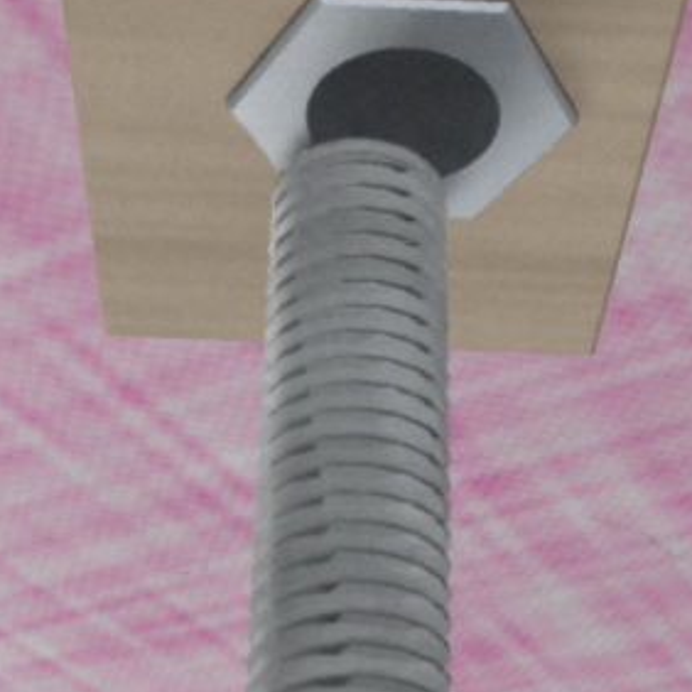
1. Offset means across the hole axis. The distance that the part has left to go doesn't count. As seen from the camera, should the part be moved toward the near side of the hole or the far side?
near

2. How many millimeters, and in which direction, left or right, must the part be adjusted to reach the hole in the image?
3 mm, right

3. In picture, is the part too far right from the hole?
No

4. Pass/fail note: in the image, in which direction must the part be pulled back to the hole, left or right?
Right
